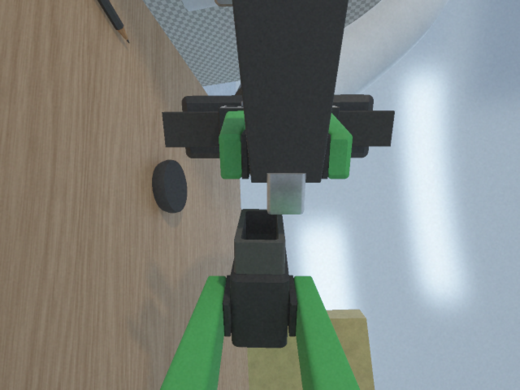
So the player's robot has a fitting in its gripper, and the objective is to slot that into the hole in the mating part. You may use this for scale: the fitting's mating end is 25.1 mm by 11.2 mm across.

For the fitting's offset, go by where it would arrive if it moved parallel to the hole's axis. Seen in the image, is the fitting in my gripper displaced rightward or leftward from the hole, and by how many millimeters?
Rightward, 7.6 mm
